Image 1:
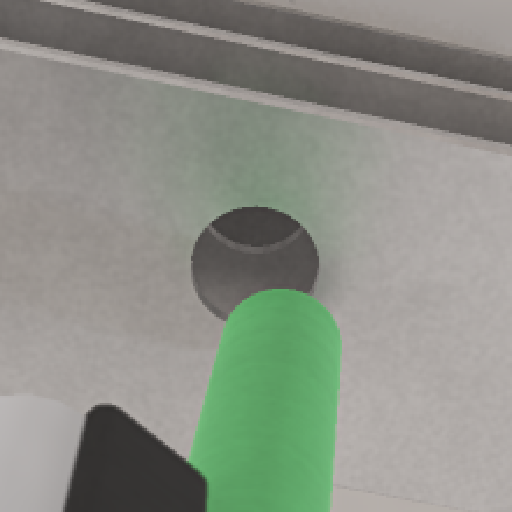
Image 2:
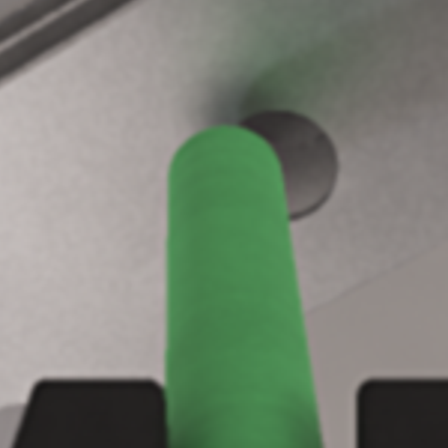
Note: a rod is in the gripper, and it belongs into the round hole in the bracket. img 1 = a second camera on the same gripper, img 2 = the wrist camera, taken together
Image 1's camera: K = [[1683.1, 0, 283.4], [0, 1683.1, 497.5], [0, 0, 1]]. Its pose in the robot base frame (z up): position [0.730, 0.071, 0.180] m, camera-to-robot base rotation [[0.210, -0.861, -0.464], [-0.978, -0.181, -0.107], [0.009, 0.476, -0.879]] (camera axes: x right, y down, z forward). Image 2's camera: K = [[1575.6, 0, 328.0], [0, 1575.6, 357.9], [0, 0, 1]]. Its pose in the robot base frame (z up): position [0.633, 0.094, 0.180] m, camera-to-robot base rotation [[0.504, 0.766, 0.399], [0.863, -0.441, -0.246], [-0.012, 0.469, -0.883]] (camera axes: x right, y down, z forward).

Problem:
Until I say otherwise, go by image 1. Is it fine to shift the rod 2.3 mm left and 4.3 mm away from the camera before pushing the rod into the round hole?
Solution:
No. That move goes the wrong way. Swing the rod's rear end 3.6° right and 4.3° away from the camera, pivoting on its leading end. Shift the rod 2.3 mm left and 4.3 mm toward the camera. Then slide it straight in.
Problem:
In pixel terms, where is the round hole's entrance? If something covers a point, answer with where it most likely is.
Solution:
(255, 268)
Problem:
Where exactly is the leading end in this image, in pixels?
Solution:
(281, 346)
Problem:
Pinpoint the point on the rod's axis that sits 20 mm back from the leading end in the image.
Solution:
(266, 433)
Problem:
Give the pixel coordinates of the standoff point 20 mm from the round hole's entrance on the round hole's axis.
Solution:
(253, 359)
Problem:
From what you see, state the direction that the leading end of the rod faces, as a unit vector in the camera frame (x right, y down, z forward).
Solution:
[0.05, -0.41, 0.91]
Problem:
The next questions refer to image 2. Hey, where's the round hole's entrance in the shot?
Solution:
(278, 167)
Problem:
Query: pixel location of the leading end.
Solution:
(224, 180)
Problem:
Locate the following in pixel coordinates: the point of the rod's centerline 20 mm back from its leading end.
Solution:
(231, 274)
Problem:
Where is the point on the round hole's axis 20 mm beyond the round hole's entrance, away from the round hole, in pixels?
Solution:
(269, 252)
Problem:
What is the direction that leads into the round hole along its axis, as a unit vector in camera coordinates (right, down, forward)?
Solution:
[0.01, -0.47, 0.88]
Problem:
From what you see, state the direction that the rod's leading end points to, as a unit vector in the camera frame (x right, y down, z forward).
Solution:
[-0.08, -0.48, 0.87]
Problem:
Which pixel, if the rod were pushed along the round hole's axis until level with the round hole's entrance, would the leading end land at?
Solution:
(230, 151)
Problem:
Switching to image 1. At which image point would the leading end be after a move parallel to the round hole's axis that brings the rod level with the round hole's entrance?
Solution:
(280, 313)
